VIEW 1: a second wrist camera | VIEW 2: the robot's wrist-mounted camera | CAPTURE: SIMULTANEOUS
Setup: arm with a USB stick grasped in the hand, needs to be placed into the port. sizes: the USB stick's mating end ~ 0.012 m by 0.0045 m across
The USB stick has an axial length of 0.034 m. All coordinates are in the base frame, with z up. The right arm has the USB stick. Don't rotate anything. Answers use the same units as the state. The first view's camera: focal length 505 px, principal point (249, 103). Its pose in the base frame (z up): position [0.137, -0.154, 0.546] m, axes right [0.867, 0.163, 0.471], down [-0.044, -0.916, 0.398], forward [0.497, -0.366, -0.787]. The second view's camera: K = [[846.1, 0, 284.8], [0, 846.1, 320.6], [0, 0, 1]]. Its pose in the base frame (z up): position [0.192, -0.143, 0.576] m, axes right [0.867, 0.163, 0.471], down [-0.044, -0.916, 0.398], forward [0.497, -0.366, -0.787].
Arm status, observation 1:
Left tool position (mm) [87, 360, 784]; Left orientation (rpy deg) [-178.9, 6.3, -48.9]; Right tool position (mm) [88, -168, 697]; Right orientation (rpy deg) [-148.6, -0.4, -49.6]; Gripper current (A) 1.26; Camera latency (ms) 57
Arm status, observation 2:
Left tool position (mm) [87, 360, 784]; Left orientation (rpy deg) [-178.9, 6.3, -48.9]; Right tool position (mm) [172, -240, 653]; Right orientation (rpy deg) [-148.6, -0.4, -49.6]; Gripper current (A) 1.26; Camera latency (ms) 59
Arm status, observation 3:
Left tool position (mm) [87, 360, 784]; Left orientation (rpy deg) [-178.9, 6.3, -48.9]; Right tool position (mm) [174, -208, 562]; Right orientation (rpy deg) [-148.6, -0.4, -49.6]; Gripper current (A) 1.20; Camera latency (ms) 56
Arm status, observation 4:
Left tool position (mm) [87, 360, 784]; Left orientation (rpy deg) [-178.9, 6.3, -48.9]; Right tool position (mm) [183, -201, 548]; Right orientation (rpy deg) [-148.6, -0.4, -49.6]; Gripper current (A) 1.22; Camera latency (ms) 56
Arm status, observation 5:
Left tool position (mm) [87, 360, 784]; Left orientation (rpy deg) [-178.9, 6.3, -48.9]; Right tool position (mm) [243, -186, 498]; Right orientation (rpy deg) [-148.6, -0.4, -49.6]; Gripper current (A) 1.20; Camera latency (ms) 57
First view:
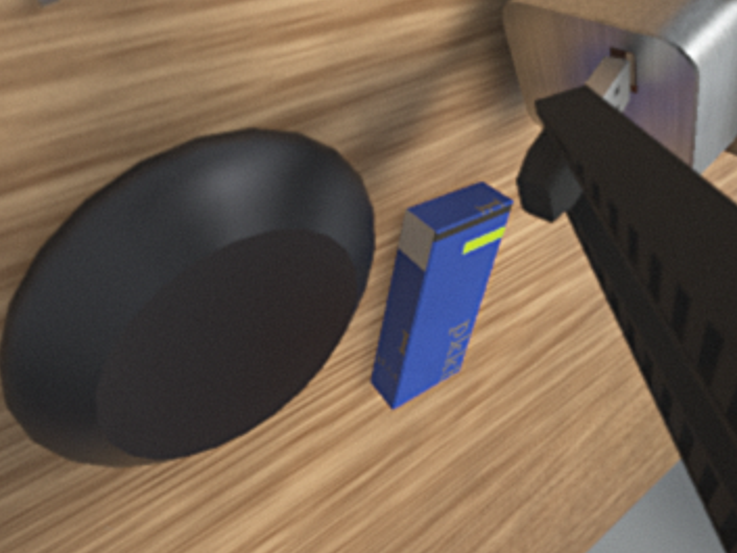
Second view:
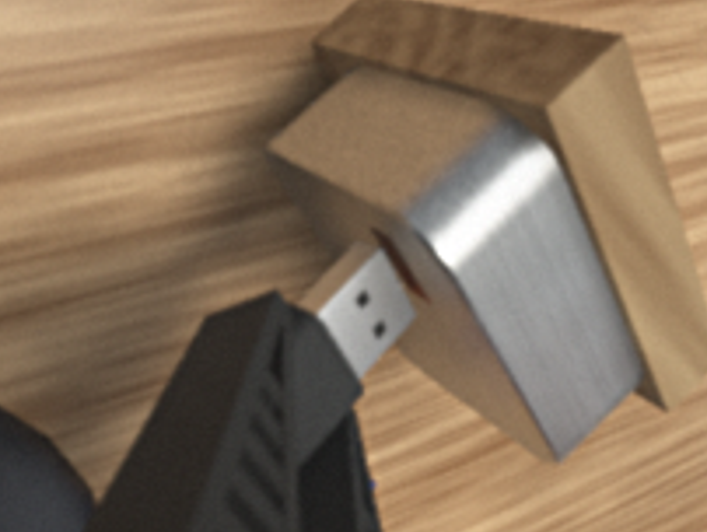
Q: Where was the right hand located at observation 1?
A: [88, -168, 697]
